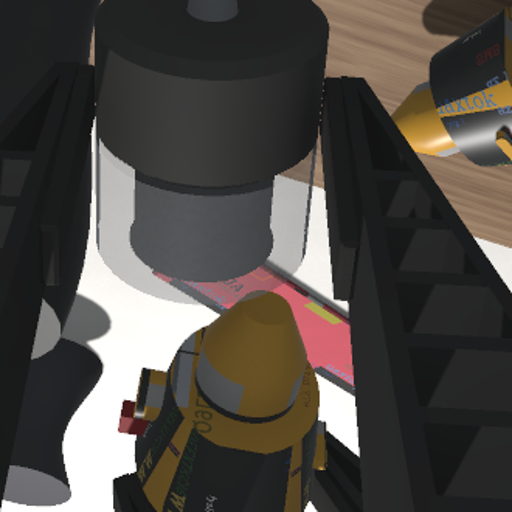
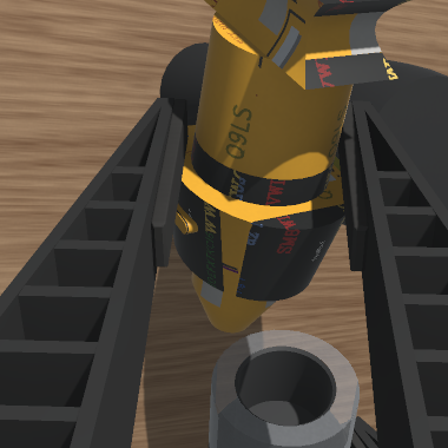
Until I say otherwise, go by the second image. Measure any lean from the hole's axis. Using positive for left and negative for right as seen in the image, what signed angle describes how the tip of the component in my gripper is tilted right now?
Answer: 6°

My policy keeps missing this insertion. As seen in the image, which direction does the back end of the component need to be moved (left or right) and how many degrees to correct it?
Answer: Left, 6 degrees

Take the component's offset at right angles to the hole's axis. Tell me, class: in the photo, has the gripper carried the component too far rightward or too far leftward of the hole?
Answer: It has carried it too far leftward.

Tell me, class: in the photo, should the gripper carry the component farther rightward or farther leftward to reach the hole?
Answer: It should carry it farther rightward.

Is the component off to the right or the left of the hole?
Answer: It's off to the left.

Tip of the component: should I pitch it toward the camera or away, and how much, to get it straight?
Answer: Away, 5°

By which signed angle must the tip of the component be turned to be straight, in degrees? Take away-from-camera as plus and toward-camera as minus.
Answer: +5°

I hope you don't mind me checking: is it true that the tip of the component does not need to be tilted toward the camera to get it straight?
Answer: Yes
